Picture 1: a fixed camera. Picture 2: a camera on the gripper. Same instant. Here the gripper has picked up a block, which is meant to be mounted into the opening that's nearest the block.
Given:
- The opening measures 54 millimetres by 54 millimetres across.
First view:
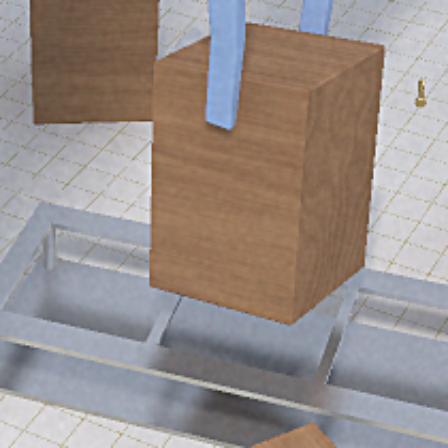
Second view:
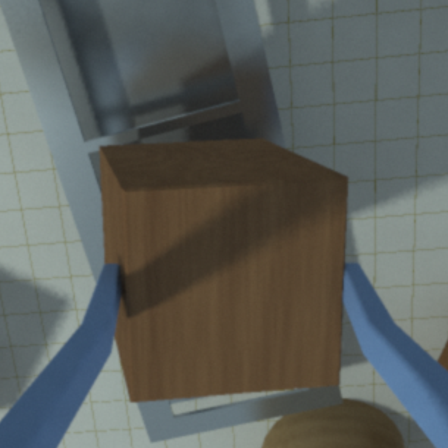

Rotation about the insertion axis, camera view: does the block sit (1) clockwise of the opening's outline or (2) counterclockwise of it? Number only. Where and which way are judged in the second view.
1
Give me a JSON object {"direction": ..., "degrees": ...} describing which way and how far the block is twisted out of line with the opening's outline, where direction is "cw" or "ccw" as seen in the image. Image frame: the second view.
{"direction": "cw", "degrees": 15}
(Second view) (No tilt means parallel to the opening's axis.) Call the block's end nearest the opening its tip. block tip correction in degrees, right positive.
10
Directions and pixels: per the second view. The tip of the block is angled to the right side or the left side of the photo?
It is angled to the left side.
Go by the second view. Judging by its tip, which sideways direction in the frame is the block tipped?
Left
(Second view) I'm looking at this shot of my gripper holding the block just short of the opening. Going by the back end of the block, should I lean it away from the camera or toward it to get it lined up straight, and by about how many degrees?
Away from the camera, 8°
